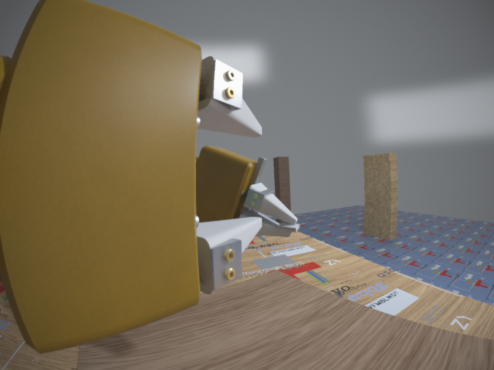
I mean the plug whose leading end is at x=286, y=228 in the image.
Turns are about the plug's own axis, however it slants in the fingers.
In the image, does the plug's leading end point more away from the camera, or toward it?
toward
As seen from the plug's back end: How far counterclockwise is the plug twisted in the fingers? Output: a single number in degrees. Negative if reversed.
-17
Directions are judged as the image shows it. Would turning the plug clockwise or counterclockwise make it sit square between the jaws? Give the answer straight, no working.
clockwise
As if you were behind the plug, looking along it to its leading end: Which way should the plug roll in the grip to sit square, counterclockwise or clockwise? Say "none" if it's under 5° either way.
counterclockwise
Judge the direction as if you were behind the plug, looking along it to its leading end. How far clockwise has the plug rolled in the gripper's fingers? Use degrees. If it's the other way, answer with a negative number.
17
